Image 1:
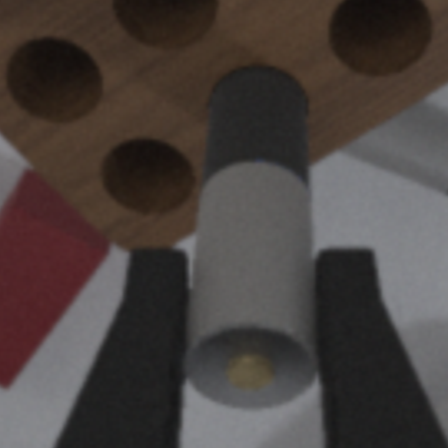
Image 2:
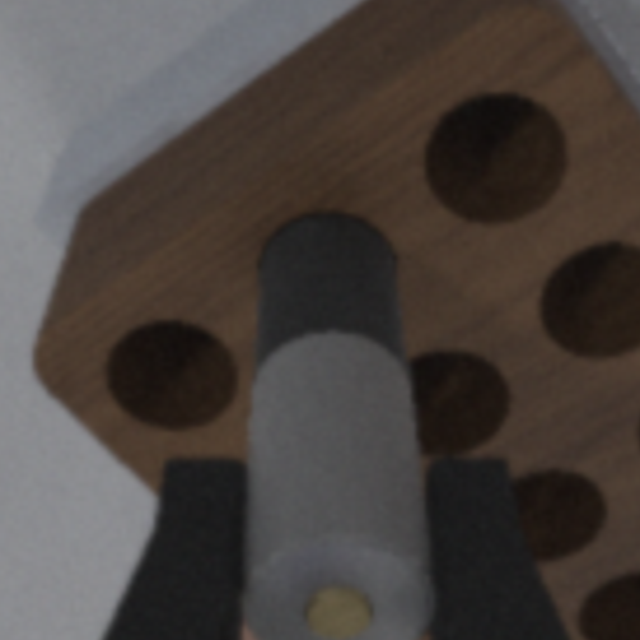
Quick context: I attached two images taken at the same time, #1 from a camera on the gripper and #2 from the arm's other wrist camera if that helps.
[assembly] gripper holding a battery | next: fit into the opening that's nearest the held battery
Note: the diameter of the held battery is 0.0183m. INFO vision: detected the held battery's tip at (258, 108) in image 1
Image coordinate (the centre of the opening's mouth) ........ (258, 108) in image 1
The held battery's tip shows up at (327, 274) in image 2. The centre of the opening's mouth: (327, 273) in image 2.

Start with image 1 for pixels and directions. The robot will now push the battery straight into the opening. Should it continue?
Yes. It's lined up and straight, so push it straight in.
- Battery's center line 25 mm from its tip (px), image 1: (255, 189)
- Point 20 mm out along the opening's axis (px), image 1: (256, 171)
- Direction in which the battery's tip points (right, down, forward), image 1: [0.02, -0.47, 0.88]
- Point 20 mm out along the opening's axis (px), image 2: (330, 352)
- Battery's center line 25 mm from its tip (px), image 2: (331, 376)
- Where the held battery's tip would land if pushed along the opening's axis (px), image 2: (327, 273)
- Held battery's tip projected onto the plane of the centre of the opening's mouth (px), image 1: (258, 108)
